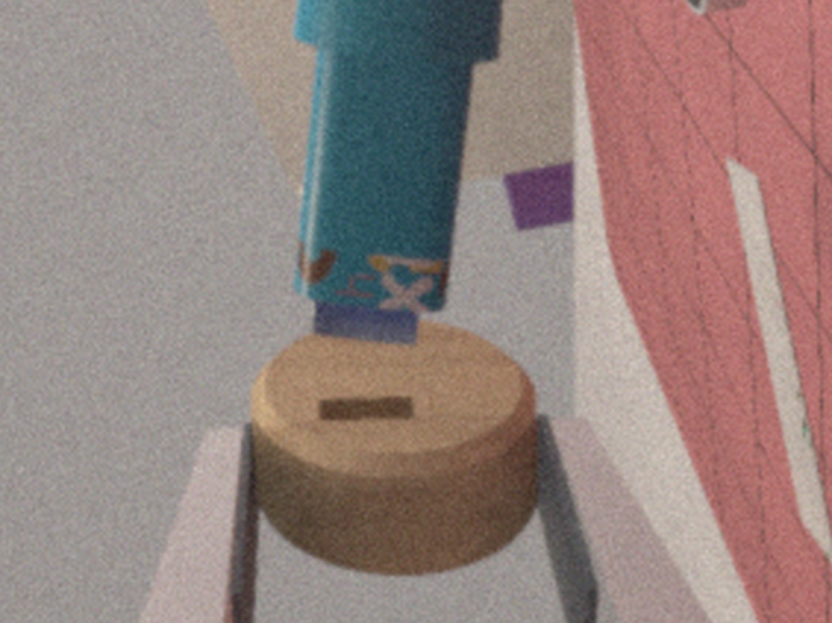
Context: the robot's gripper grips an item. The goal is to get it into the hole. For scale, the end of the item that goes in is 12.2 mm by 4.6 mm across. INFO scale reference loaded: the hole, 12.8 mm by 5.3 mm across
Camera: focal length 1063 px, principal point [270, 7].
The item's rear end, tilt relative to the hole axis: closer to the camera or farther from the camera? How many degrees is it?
Farther, 2 degrees

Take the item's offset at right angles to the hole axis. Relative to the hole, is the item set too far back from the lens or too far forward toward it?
Too far forward toward the lens, 15 mm.

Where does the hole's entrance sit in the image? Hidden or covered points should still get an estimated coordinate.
[366, 408]

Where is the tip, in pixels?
[363, 332]

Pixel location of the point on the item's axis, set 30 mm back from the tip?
[389, 87]

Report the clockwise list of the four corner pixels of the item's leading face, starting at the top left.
[315, 318], [410, 329], [412, 346], [314, 335]

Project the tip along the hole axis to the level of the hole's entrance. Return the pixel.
[369, 477]

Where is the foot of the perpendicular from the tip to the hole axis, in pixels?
[360, 276]
